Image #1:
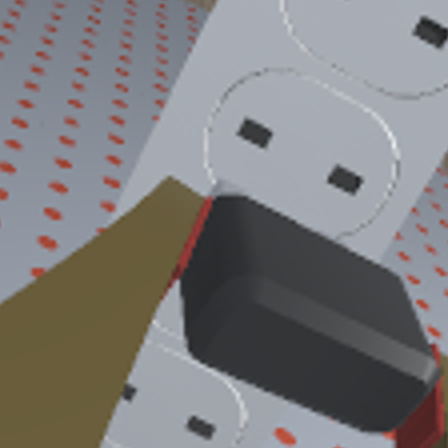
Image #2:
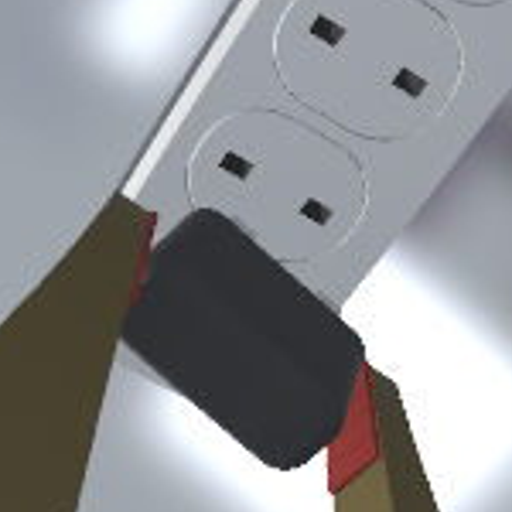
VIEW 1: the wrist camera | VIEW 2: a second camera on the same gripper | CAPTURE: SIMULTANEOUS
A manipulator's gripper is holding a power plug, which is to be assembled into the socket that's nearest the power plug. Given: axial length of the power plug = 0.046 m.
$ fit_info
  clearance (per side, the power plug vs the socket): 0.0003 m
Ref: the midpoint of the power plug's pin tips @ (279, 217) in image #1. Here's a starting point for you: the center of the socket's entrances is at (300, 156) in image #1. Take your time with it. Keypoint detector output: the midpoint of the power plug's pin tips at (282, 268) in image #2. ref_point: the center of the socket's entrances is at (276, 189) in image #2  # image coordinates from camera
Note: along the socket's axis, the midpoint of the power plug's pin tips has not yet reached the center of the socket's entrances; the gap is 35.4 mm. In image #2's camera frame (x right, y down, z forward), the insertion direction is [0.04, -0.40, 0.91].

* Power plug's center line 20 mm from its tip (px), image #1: (295, 276)
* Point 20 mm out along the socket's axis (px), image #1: (292, 190)
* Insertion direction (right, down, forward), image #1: [0.07, -0.45, 0.89]
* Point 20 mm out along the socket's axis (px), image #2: (277, 229)
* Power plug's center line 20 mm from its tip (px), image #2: (258, 308)
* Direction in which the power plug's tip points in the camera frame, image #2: [0.26, -0.25, 0.93]
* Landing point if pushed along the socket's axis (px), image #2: (281, 191)
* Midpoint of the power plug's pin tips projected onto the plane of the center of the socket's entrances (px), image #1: (295, 154)
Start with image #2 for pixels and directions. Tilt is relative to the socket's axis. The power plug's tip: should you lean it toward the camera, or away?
toward
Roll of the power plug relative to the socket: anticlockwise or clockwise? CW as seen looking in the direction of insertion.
Clockwise
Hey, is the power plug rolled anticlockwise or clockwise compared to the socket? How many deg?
7 deg clockwise
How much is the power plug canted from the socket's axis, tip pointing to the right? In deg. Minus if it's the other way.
13
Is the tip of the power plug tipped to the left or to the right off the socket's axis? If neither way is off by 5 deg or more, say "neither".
Right
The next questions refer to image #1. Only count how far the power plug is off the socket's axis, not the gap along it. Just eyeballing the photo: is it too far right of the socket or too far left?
It's too far left.
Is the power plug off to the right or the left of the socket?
It's off to the left.
